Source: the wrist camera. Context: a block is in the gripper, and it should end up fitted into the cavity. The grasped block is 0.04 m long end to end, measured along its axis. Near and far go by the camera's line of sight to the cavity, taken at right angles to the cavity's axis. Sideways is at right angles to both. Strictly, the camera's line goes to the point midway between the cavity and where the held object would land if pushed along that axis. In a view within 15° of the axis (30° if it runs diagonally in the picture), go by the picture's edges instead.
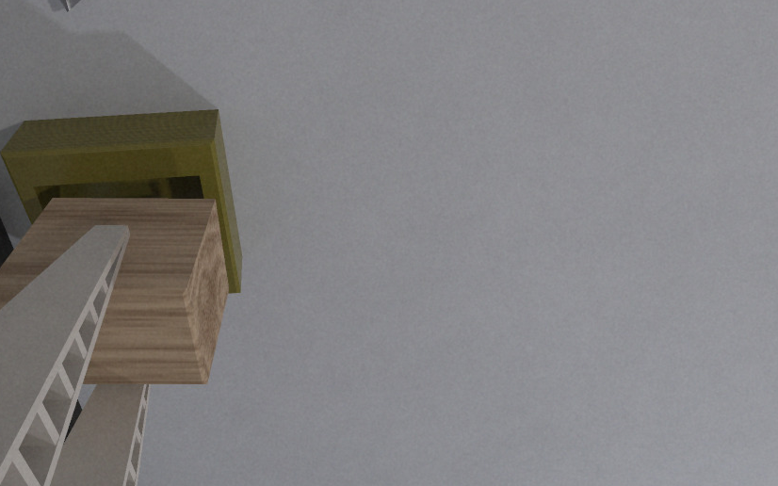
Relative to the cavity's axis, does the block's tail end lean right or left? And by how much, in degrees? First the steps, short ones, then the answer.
Leading end at [147, 244]
30 mm back along its center line: [116, 314]
If it were straight, that would be at [129, 314]
The difference has a component of 12.1 px left
At about 4.21 px/mm, that's 12.1 / 4.21 = 2.9 mm
Its tail end leans asin(2.9 / 30) = 6° that way, so its leading end points right
Answer: left, 6°

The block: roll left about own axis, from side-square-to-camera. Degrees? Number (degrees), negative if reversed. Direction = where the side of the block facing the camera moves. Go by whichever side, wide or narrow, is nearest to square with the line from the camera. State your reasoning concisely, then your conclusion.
Across its leading end, its midline runs from [74, 244] to [219, 244]
Square to the camera, that would run from [73, 213] to [215, 272]
So it's rolled about 30° left
Answer: 30

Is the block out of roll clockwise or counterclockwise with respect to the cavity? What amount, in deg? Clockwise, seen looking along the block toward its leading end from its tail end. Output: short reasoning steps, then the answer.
Across its leading end, its midline runs from [74, 244] to [219, 244]
Matched to the cavity, that would run from [75, 245] to [219, 243]
So it's rolled about 2° clockwise
Answer: clockwise, 2°

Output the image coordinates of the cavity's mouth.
[132, 230]

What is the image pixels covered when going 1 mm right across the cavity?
3.6

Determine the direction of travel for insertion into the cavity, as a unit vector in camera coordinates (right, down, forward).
[-0.11, -0.64, 0.76]

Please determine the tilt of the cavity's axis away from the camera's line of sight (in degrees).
36°

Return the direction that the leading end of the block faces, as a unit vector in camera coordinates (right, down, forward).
[-0.01, -0.64, 0.77]

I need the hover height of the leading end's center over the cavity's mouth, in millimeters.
6.6 mm

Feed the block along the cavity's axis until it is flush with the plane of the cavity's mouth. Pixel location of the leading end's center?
[150, 231]

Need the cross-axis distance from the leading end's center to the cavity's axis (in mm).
5.3 mm
